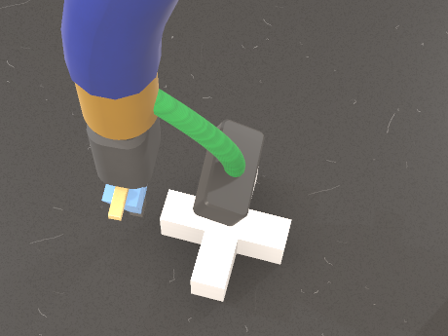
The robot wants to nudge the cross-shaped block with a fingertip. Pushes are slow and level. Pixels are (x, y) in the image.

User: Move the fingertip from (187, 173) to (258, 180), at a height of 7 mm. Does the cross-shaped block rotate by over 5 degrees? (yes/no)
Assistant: yes
